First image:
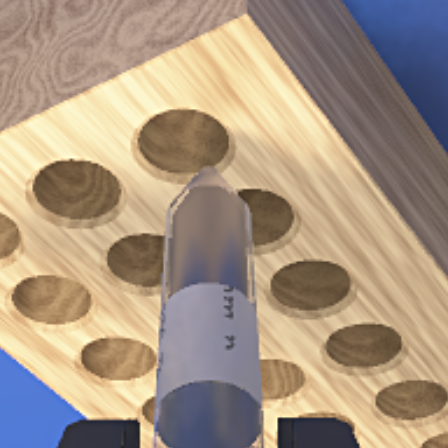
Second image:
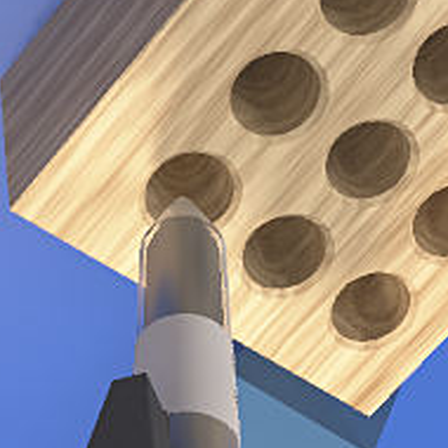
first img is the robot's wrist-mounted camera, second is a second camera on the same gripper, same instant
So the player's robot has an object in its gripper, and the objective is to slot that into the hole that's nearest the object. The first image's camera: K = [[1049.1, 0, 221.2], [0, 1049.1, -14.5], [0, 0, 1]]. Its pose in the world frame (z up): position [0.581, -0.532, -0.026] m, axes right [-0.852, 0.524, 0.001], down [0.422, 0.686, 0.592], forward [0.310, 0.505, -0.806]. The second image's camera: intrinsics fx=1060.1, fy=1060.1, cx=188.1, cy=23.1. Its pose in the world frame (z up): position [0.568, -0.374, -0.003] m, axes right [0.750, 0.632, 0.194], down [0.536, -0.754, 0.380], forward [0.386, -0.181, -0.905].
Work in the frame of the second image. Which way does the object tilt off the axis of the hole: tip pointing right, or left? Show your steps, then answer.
Tip at [182, 205]
30 mm back along its center line: [183, 337]
If it were straight, that would be at [225, 326]
The difference has a component of 42.6 px left
At about 7.57 px/mm, that's 42.6 / 7.57 = 5.6 mm
Its back end leans asin(5.6 / 30) = 11° that way, so its tip points right
Final answer: right

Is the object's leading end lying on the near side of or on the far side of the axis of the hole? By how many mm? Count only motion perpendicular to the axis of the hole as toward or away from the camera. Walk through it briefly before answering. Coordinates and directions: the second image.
The second image: tip at [182, 205], hole at [191, 196]
The first image: tip at [208, 174], hole at [183, 147]
Let g be the gap along the axis, d the offset away from the second image's camera, and s the offset to the right in the second image
s ≈ -1.8 mm
In the second image it looks 0.8 mm out along the axis: 0.56 g + 0.83 d + 0.01 s = 0.8
In the first image it looks 4.2 mm out along the axis: 0.71 g + 0.02 d + 0.71 s = 4.2
Solving: g = 7.8 mm, d = -4.3 mm
Final answer: near side, 4.3 mm
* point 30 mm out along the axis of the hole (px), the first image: [177, 296]
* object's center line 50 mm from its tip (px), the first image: [208, 426]
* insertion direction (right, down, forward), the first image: [0.00, -0.59, 0.81]
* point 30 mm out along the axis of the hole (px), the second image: [232, 308]
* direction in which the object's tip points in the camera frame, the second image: [-0.01, -0.43, 0.90]
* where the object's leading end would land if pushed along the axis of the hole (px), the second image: [173, 180]
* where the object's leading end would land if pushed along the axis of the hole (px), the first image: [208, 140]
